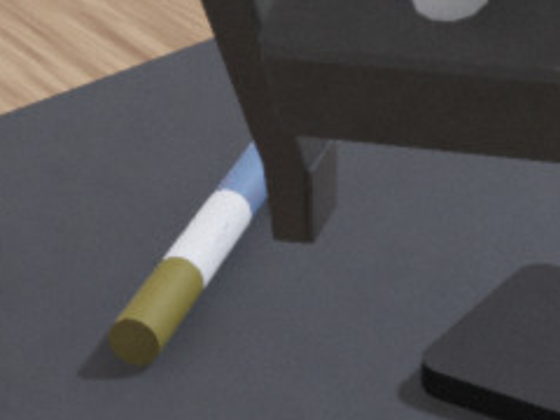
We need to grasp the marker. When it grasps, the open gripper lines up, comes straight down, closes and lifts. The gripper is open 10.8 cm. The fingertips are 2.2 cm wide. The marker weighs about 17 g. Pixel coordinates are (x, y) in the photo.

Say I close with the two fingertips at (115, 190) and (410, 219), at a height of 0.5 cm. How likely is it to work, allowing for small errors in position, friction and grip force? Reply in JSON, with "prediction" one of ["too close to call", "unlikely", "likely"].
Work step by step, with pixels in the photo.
Way in: clear.
The fingers overlap it by 1.1 cm from their tips.
Width at the pads: 1.7 cm
Once gripped, the pads press on it head-on.
Weight: about 17 g
Center of mass: (210, 236), 3.3 cm horizontally from the middle of where it's gripped
The pads can hold that.
Answer: {"prediction": "likely"}
